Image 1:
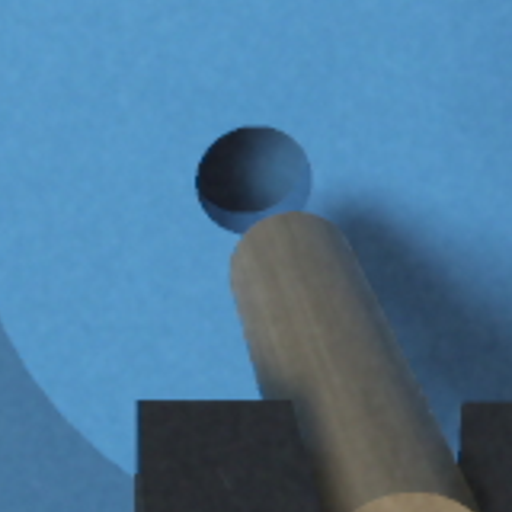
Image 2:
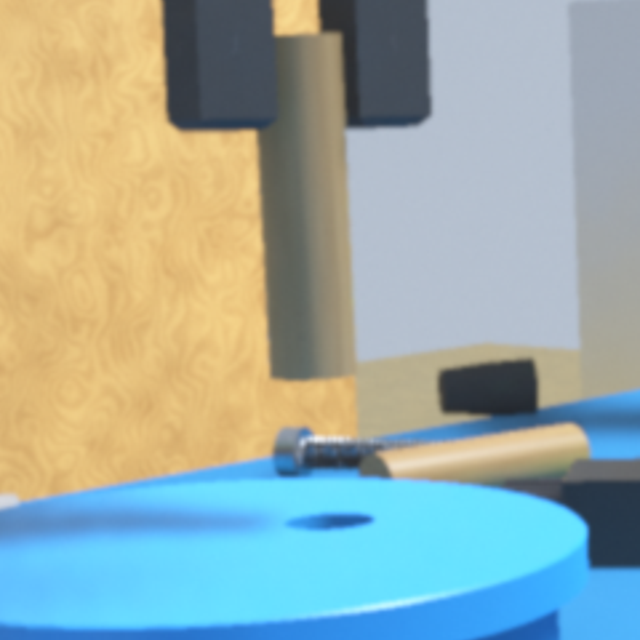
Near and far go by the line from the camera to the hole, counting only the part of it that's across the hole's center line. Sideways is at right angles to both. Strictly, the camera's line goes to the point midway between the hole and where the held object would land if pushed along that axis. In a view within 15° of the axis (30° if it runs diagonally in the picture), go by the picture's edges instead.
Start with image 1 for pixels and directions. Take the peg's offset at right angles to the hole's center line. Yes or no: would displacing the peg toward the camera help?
Yes
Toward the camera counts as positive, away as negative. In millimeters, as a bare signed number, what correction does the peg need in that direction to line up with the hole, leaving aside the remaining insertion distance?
2
